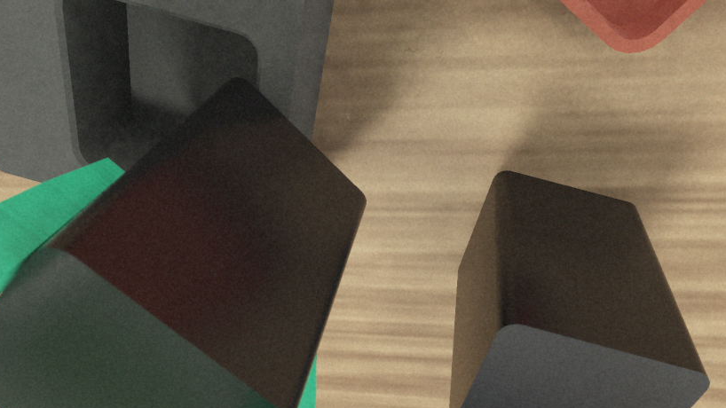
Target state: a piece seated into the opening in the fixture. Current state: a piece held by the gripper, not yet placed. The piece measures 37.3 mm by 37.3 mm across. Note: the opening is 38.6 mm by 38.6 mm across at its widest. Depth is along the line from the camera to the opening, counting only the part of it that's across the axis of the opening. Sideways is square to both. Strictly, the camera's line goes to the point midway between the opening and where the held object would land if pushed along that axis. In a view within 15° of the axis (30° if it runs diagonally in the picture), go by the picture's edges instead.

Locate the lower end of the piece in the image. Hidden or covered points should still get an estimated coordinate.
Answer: (252, 191)

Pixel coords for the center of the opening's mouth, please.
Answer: (159, 109)

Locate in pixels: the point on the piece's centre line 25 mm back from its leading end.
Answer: (205, 260)

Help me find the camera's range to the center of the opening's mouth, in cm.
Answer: 12.3 cm

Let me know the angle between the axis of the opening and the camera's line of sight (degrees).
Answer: 37

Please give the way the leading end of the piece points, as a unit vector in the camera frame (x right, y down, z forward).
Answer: [0.16, -0.57, 0.81]

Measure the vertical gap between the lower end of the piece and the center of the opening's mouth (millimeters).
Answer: 1.1

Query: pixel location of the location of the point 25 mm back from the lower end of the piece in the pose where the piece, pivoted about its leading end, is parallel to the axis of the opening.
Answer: (205, 260)

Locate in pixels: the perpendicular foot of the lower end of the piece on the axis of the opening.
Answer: (156, 111)

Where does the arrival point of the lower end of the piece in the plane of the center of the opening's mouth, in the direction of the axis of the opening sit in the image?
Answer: (254, 188)

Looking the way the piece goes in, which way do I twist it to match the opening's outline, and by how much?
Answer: Counterclockwise, 33°

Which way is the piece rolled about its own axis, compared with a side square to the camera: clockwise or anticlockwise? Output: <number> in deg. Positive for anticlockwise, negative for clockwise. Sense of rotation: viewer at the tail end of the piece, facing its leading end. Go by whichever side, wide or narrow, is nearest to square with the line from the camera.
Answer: -11
